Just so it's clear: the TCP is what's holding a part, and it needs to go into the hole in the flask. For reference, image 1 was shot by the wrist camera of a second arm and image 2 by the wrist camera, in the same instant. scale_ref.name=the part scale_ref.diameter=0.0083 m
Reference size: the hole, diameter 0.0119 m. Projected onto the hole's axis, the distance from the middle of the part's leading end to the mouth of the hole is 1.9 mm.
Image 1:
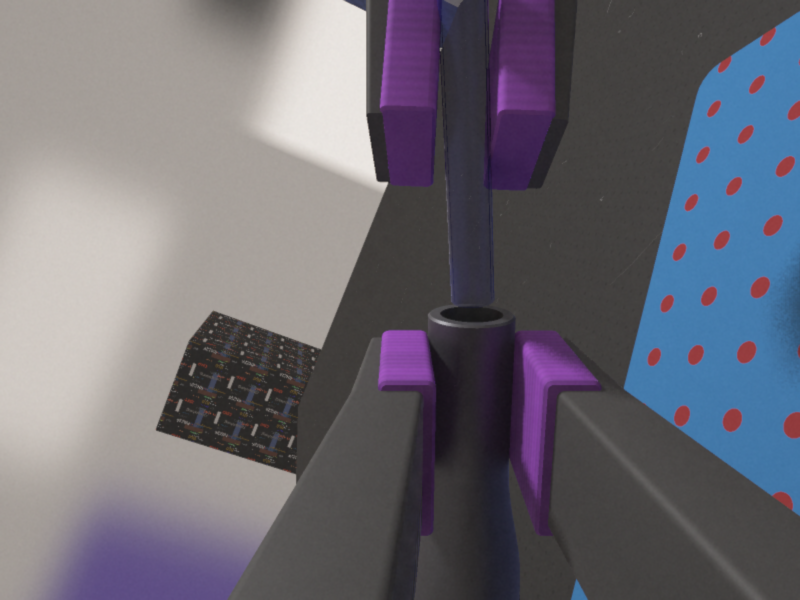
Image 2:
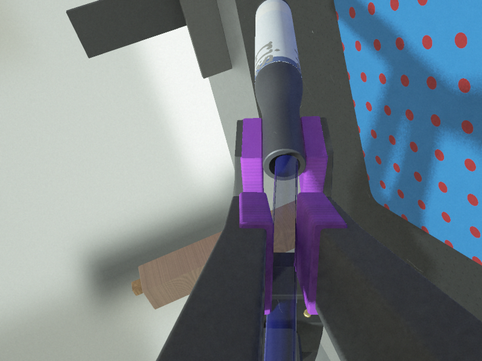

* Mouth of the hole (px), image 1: (471, 314)
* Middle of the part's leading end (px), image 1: (472, 300)
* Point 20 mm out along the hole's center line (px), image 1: (474, 207)
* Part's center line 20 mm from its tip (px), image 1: (469, 197)
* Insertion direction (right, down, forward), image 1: [0.00, 0.97, 0.23]
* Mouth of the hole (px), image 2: (284, 166)
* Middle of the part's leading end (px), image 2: (286, 162)
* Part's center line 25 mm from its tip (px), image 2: (284, 220)
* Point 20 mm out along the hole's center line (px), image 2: (287, 205)
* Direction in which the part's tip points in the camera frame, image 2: [0.10, -0.79, 0.60]
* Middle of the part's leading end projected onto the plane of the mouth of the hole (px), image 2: (286, 159)
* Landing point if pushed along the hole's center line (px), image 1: (472, 309)
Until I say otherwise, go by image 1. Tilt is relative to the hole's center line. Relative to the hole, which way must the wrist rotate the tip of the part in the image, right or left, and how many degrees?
Left, 3 degrees
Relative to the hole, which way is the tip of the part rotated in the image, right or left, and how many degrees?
Right, 3 degrees
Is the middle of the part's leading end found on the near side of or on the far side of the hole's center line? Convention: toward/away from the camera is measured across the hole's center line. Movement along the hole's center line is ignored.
Far side
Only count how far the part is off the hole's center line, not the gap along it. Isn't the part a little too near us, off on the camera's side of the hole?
No
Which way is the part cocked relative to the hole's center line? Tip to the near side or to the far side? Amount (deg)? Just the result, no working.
8 degrees to the far side
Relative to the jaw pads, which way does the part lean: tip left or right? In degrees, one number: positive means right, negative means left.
6
